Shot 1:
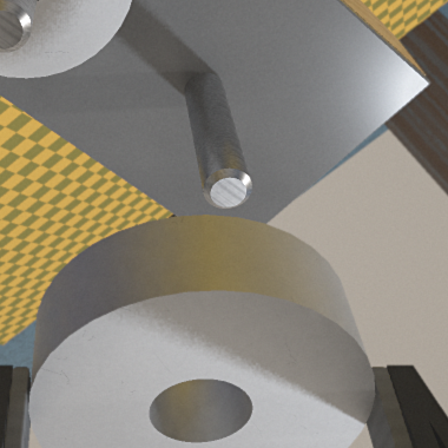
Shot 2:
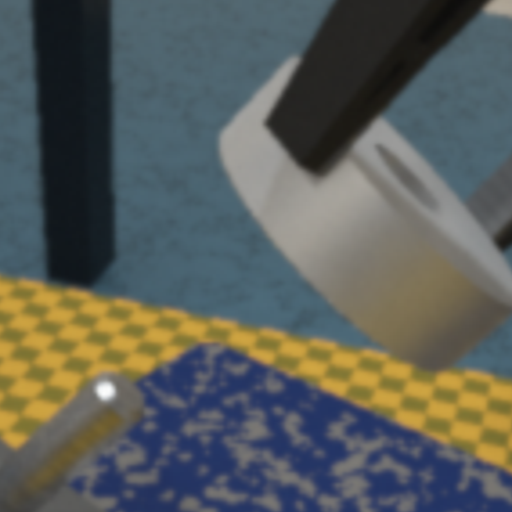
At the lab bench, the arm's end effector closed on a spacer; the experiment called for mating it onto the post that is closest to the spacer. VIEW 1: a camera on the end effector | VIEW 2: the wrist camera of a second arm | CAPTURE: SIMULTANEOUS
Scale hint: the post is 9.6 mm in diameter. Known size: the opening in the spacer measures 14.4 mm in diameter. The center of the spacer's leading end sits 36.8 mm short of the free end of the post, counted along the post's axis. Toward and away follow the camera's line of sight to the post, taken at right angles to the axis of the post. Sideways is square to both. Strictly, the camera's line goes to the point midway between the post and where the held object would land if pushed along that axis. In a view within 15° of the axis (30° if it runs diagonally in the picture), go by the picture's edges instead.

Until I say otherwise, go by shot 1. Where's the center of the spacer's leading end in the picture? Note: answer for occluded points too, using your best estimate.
[190, 332]

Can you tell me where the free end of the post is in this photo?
[228, 192]

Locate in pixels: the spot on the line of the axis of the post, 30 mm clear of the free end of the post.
[253, 299]

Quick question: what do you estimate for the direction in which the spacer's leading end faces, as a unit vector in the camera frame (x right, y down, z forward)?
[-0.01, -0.59, 0.80]

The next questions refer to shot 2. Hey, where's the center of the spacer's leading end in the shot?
[339, 250]

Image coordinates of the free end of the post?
[126, 391]

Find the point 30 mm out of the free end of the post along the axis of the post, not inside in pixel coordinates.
[267, 266]

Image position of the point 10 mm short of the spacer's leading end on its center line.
[388, 202]

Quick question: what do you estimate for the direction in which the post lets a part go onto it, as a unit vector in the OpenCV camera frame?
[-0.72, 0.57, 0.39]

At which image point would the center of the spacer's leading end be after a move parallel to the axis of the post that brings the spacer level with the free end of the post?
[170, 396]

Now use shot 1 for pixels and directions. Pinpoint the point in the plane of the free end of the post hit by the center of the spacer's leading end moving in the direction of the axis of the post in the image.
[172, 193]

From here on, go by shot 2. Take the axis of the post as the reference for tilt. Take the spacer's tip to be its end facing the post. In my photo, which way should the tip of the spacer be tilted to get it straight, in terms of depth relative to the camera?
Away from the camera

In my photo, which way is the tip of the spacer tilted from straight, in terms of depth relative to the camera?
Toward the camera

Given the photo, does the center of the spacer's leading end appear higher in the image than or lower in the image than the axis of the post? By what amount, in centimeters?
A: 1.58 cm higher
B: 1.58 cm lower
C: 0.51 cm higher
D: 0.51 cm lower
D

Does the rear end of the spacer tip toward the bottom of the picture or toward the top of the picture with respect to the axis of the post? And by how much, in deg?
3.2 degrees up

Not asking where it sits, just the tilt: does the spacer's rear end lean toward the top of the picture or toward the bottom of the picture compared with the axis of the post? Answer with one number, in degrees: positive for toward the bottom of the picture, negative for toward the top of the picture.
-3.2

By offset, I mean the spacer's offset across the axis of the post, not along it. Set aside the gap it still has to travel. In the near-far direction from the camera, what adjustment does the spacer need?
Move it nearer the camera.

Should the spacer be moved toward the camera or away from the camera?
toward the camera
